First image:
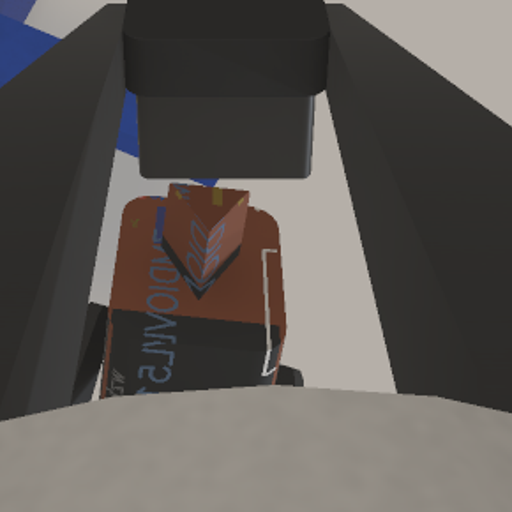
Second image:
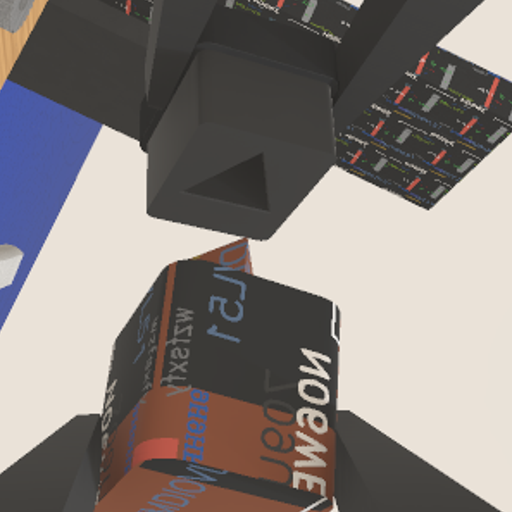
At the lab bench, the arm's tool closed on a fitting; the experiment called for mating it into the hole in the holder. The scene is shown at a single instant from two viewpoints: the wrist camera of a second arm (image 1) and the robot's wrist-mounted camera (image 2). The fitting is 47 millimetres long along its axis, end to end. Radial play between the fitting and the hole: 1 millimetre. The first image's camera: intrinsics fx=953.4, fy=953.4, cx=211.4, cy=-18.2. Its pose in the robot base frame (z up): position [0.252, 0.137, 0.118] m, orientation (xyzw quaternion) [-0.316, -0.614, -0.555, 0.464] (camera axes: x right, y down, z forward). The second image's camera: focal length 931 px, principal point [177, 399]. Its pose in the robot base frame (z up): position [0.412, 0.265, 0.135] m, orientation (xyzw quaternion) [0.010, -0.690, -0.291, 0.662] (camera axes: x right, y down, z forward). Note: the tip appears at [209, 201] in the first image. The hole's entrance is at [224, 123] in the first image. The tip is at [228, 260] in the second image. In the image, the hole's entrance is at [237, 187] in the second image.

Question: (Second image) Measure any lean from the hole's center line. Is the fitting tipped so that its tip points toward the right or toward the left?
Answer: Its tip points toward the right.
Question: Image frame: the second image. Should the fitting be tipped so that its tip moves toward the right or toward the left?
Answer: Its tip should move toward the left.
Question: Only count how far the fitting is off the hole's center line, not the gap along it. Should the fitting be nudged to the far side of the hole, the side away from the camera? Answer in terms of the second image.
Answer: Yes
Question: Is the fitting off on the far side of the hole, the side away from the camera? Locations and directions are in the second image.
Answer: No
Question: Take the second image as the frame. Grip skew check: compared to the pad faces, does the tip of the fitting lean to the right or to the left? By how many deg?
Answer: Right, 6.4 degrees
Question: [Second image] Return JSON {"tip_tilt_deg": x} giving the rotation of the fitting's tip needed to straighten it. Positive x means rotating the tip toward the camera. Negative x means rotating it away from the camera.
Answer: {"tip_tilt_deg": 3.7}
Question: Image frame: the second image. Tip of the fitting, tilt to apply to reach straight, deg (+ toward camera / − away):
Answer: 3.7°
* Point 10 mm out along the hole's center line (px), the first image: [223, 171]
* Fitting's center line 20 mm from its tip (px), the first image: [196, 287]
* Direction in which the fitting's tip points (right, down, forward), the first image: [0.13, -0.89, -0.44]
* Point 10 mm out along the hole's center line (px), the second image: [239, 233]
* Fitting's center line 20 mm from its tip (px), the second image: [218, 359]
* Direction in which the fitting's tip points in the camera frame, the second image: [0.11, -0.89, 0.45]
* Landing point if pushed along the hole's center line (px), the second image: [225, 184]
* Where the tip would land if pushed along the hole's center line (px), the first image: [209, 123]
